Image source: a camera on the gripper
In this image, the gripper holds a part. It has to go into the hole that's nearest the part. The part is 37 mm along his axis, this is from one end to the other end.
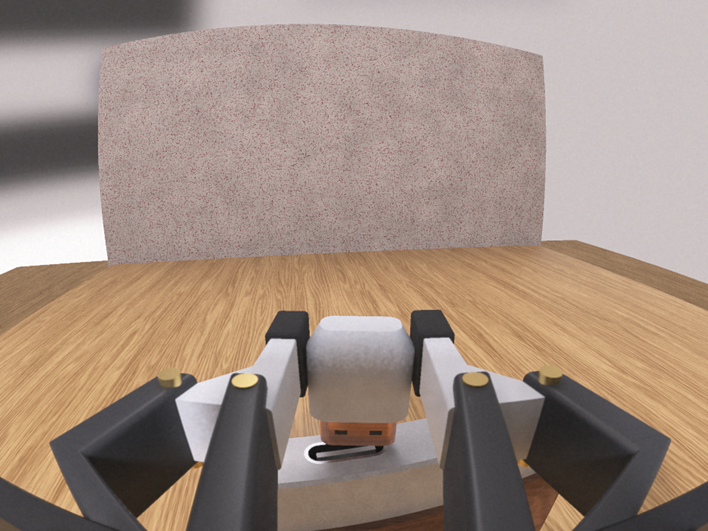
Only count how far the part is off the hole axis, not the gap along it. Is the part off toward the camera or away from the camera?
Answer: away from the camera

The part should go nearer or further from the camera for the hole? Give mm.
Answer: Nearer, 1.5 mm.

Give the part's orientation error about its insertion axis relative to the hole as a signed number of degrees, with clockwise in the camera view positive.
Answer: 13°

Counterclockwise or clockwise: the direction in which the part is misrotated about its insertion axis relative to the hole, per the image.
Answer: clockwise

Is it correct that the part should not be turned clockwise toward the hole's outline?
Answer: Yes

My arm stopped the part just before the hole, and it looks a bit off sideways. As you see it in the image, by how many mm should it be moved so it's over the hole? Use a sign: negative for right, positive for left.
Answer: +3.5 mm

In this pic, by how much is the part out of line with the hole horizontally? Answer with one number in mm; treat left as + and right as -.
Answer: -3.5 mm

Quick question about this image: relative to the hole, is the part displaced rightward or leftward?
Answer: It's displaced rightward.
